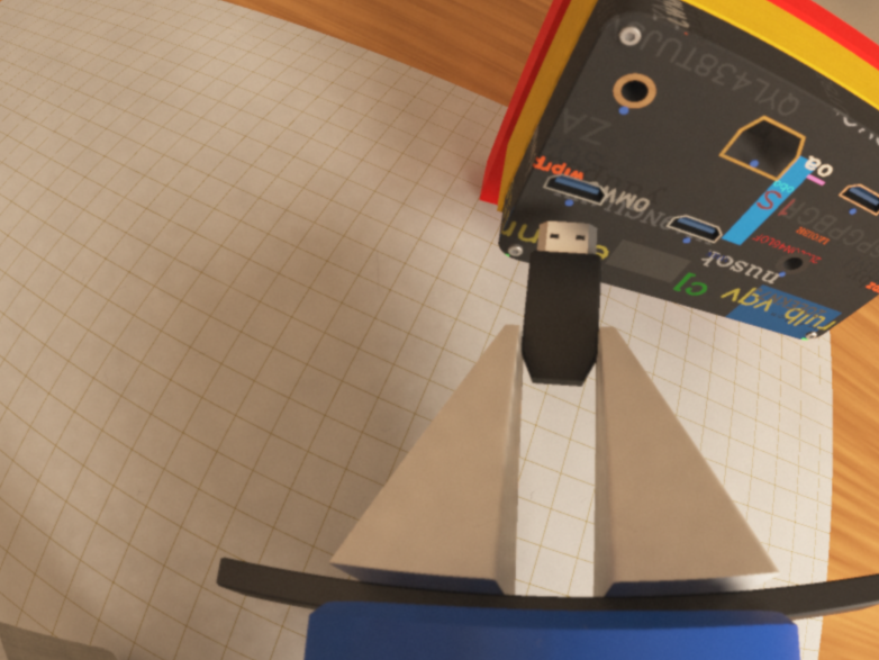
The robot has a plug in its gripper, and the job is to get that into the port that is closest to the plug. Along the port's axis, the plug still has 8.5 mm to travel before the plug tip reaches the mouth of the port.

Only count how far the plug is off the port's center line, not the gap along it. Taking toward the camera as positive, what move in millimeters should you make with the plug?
4.8 mm

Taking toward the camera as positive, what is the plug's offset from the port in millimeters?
-4.8 mm

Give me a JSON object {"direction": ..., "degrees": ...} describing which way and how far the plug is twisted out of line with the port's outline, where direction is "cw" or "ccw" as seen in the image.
{"direction": "ccw", "degrees": 20}

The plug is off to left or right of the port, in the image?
Left

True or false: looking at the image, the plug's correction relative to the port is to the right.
True
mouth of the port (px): [577, 188]
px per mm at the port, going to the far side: 2.9
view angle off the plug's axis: 59°
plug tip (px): [568, 226]

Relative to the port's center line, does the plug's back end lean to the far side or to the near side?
far side
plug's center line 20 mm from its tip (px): [563, 301]
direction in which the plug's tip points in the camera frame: [0.07, -0.94, 0.34]
